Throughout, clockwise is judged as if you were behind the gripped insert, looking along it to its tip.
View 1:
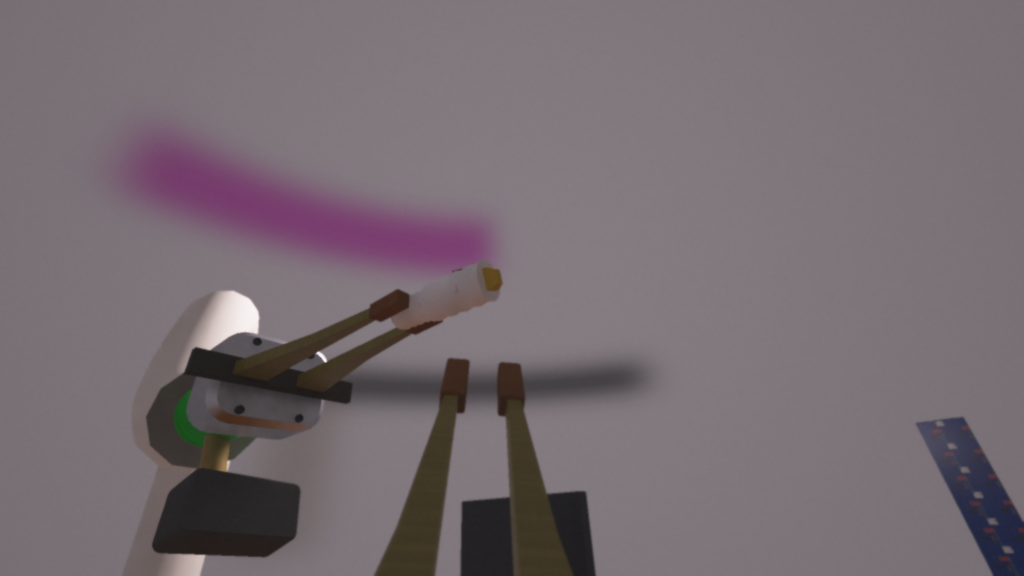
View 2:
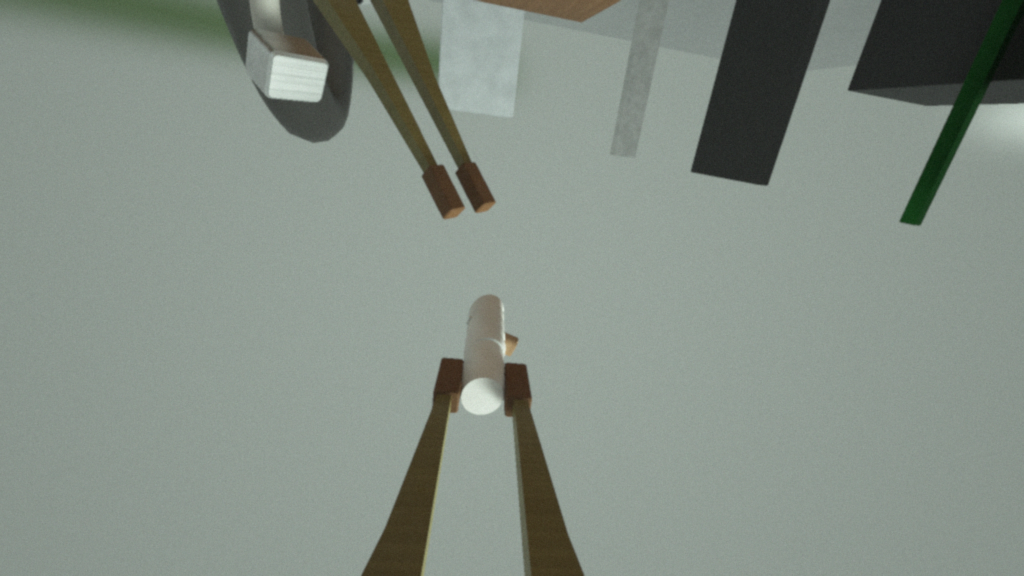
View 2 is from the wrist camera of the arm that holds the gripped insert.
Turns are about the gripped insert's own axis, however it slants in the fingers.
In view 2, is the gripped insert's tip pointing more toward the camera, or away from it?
Away
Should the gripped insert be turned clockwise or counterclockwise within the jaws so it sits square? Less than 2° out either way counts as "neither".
Counterclockwise
